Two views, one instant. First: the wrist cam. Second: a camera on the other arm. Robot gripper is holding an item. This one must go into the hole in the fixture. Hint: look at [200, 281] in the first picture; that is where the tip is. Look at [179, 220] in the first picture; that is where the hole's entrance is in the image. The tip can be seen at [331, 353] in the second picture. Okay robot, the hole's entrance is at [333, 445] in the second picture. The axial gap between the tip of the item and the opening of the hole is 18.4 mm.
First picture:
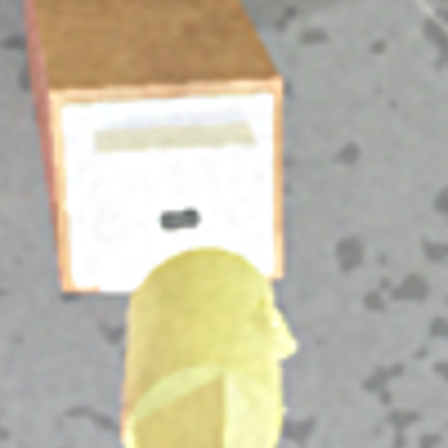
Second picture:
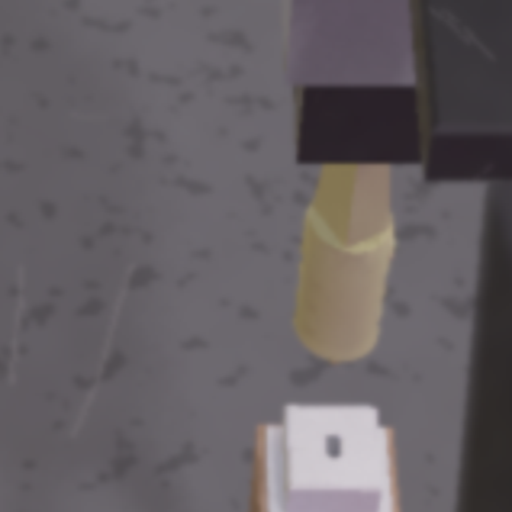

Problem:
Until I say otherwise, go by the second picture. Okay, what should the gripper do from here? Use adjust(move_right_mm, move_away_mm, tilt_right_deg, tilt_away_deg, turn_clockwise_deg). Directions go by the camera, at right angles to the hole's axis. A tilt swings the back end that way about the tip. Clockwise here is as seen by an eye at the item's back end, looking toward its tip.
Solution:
adjust(1.8, 0.7, 0, 7, 30)
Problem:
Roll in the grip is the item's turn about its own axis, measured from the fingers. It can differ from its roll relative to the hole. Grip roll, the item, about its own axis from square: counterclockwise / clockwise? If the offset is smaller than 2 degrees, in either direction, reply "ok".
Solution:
counterclockwise
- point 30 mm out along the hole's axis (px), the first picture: [226, 366]
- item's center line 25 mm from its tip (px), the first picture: [201, 422]
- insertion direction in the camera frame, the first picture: [-0.12, -0.57, 0.81]
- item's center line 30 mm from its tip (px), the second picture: [353, 198]
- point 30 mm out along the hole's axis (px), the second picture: [356, 285]
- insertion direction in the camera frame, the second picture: [0.00, 0.64, 0.77]
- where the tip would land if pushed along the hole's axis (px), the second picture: [319, 448]
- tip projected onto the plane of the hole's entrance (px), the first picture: [174, 199]
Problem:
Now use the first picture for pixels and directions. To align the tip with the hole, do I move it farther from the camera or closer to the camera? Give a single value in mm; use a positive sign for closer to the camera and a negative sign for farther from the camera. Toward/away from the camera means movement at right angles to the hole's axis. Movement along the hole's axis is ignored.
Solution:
-2
